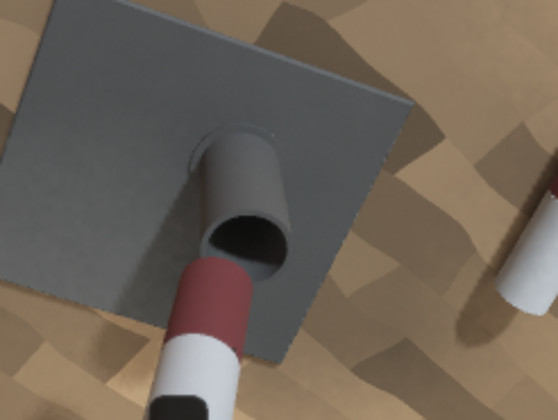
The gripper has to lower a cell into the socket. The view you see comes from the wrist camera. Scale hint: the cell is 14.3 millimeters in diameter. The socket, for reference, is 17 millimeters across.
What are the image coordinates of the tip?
(216, 284)
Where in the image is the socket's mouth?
(247, 250)
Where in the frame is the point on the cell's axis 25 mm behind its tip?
(195, 384)
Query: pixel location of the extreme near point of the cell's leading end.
(213, 255)
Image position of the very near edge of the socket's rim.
(244, 215)
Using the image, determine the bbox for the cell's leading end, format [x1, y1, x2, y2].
[180, 255, 253, 312]
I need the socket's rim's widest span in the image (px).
81 px
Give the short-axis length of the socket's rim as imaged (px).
68 px
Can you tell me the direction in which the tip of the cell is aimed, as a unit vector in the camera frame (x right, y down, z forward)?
[0.16, -0.47, 0.87]
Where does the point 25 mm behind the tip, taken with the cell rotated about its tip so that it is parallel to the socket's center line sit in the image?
(220, 373)
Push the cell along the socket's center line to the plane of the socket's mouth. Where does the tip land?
(214, 239)
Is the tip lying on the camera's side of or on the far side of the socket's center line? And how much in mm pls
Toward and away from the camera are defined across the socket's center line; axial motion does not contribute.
Camera's side, 3.1 mm
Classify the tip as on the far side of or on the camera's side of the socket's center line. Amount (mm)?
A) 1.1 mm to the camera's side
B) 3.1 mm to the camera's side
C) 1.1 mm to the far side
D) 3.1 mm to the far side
B
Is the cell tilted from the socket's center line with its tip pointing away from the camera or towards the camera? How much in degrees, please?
Towards, 6°
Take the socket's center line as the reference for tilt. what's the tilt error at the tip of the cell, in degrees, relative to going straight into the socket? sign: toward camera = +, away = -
+6°
